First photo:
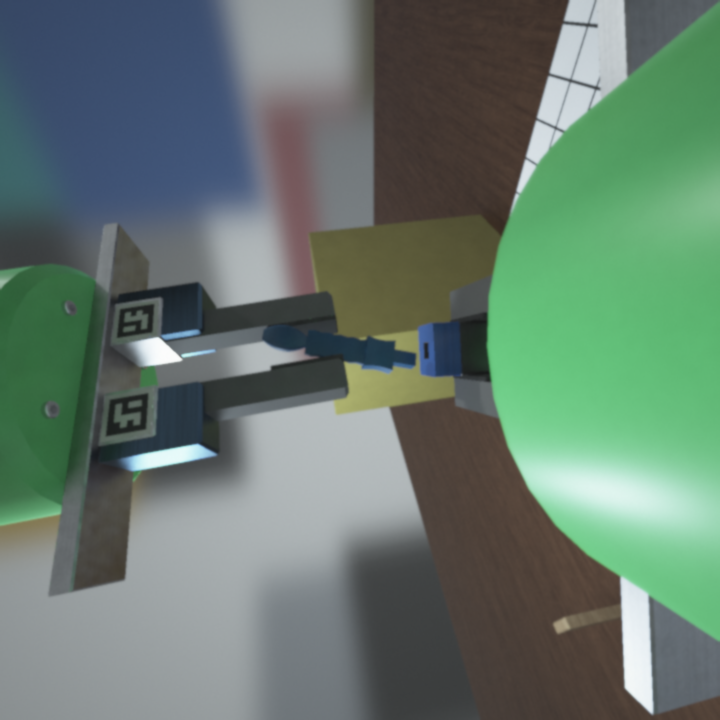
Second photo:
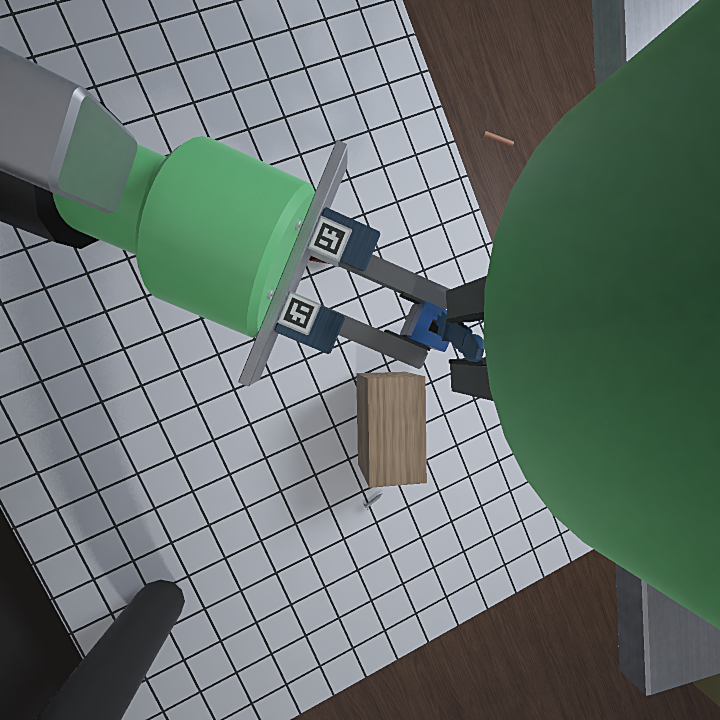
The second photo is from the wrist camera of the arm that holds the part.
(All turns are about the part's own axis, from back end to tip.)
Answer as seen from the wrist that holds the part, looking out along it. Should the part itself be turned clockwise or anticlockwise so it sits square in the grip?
Anticlockwise
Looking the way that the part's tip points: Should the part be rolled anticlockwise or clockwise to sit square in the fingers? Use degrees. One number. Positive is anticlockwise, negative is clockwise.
12
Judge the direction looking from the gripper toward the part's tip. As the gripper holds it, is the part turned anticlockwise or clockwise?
Clockwise
